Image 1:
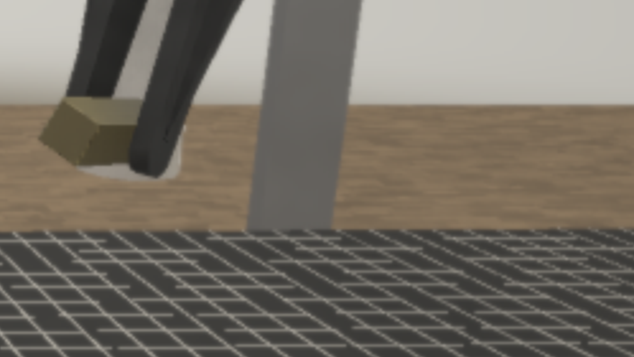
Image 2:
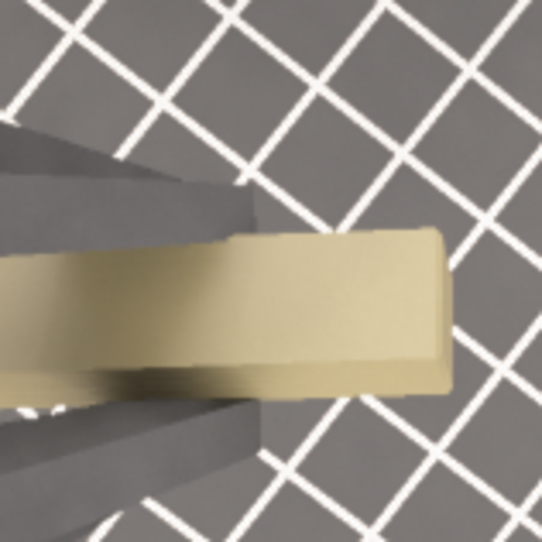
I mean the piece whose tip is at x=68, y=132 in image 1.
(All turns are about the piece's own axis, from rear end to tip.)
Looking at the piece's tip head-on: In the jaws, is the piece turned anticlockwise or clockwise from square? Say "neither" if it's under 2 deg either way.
Clockwise

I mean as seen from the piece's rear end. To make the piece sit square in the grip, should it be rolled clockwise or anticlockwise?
Clockwise

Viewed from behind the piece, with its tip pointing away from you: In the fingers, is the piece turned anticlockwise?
Yes

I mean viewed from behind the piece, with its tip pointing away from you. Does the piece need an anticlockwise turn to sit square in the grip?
No
